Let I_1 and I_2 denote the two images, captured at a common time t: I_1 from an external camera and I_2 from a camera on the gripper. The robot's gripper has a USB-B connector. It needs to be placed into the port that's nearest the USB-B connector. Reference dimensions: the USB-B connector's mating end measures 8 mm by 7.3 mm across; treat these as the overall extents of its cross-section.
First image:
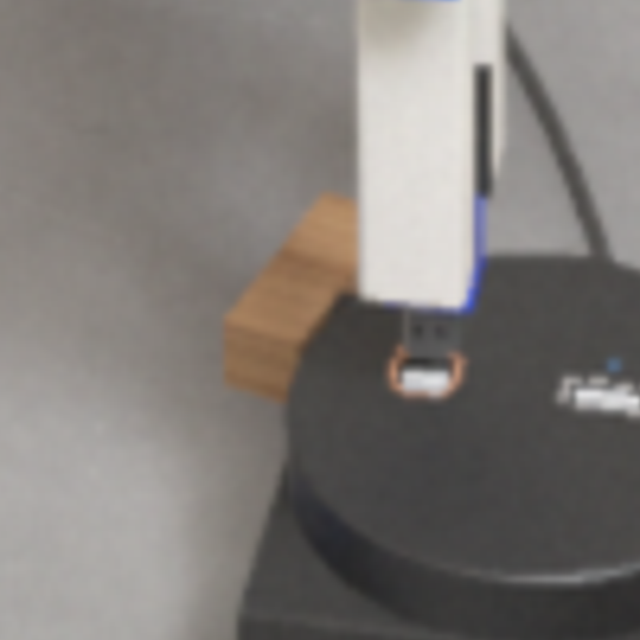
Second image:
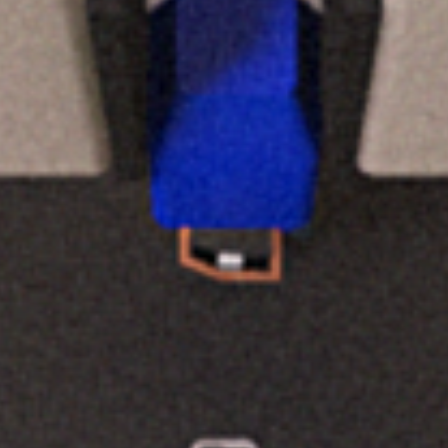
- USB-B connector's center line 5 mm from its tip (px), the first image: [432, 319]
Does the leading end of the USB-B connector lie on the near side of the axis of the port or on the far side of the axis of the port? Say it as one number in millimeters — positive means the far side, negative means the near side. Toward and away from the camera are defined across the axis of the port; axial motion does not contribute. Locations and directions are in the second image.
-1.2
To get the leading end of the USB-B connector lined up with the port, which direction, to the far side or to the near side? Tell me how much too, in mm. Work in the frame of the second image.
1.2 mm to the far side
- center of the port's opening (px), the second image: [230, 228]
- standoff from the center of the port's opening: 5.7 mm
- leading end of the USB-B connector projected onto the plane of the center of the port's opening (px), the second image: [231, 240]
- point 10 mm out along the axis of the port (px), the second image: [230, 182]
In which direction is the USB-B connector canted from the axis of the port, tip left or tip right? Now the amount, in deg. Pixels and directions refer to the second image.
1° left
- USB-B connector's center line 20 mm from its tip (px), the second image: [234, 107]
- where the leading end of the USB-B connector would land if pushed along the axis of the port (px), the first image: [432, 374]
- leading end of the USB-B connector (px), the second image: [231, 215]
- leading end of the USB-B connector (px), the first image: [432, 345]
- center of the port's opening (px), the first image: [424, 373]
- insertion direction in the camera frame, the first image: [0.03, 0.78, 0.62]
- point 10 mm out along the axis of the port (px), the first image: [424, 323]
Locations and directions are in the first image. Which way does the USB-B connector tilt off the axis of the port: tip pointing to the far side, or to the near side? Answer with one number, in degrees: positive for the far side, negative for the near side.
-1
